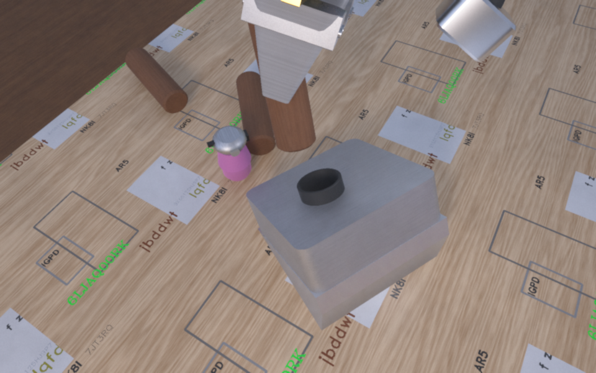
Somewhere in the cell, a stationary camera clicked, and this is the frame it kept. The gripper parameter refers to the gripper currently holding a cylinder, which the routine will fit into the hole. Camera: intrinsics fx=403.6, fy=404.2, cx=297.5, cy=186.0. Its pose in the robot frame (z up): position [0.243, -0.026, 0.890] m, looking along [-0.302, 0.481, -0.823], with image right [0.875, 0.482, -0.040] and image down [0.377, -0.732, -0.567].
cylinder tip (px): (296, 144)
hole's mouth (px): (318, 180)
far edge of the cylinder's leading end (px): (294, 137)
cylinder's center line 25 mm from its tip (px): (289, 109)
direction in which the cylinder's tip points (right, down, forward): [0.18, 0.84, 0.51]
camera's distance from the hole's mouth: 28.0 cm
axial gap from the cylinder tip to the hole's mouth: 27 mm
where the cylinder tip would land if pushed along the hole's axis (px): (307, 177)
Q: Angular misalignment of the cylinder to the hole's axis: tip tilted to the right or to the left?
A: left
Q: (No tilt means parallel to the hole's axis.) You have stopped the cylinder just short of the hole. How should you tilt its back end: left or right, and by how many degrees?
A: Left, 6°
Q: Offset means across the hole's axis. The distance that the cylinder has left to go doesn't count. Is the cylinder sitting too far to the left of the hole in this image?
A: Yes
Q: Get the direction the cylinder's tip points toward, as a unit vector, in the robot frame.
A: [0.33, -0.29, -0.90]
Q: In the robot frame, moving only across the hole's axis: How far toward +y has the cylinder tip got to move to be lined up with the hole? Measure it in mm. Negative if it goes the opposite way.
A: -2
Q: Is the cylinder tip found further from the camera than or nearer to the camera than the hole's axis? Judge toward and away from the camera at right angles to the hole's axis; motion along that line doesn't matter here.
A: further
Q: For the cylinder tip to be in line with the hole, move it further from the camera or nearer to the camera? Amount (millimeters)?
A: nearer, 9 mm
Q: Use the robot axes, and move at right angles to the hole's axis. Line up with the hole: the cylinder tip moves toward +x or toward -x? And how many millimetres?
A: +x, 10 mm
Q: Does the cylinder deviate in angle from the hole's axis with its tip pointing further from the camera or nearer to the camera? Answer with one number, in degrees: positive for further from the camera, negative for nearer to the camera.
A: 2
